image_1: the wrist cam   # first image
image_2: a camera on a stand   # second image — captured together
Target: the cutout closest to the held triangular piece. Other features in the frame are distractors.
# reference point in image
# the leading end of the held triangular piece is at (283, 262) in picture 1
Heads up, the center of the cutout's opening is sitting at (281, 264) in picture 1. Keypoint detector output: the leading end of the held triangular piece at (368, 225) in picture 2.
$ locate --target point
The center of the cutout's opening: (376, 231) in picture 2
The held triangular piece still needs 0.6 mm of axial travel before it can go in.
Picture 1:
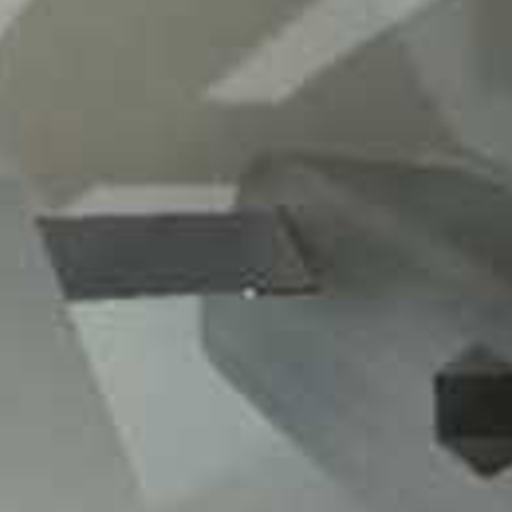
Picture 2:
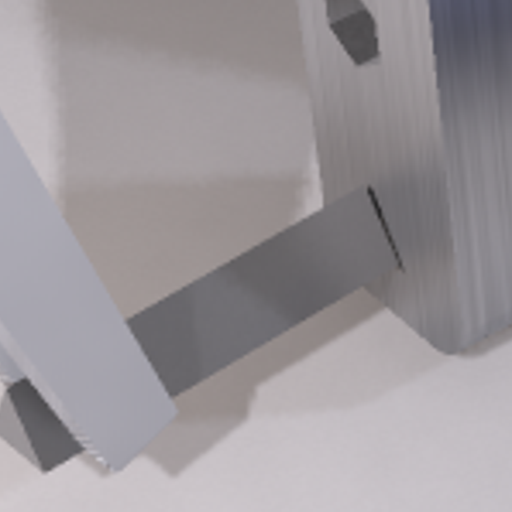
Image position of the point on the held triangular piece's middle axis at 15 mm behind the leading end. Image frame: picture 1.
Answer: (169, 268)
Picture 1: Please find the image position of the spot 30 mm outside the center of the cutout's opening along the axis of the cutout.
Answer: (49, 252)
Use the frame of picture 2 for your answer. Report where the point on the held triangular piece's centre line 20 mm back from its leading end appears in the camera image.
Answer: (230, 305)
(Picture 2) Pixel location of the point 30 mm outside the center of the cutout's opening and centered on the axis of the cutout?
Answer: (153, 343)
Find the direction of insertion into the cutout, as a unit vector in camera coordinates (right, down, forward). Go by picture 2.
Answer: [0.78, -0.34, 0.53]
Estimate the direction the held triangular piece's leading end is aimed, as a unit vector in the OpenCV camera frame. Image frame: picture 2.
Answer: [0.72, -0.37, 0.59]
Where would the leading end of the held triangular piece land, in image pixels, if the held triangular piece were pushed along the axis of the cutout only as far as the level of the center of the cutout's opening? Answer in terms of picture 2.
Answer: (372, 223)
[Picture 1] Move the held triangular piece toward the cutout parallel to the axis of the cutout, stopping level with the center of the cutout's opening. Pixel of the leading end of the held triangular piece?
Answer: (287, 263)
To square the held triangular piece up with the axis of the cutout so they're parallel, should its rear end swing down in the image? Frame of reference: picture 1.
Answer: No
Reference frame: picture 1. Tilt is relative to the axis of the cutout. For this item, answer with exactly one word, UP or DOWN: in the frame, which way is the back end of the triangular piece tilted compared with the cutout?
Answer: DOWN
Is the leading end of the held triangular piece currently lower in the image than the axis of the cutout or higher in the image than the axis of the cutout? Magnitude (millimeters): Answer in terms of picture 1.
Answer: 0.1 mm higher
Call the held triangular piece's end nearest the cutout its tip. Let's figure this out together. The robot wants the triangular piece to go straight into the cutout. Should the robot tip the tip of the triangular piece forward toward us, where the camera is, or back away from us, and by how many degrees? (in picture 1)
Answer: Back away from us, 2 degrees.
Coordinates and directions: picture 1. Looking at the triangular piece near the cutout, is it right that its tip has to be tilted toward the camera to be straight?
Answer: No
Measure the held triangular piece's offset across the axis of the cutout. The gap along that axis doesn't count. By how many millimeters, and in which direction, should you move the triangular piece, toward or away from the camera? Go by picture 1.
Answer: 1.1 mm away from the camera
